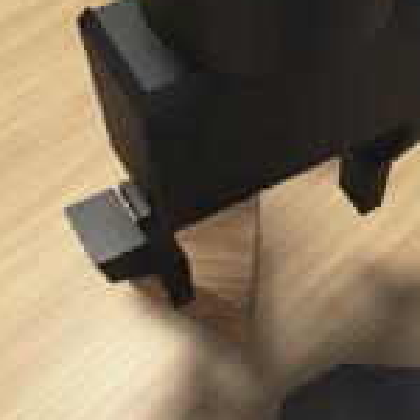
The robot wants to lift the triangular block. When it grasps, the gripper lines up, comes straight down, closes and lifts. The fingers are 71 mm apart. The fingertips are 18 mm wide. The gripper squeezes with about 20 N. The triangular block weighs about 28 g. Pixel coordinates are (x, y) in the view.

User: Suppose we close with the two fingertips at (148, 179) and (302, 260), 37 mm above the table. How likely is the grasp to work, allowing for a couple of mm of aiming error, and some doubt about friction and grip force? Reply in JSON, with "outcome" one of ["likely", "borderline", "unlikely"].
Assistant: {"outcome": "unlikely"}
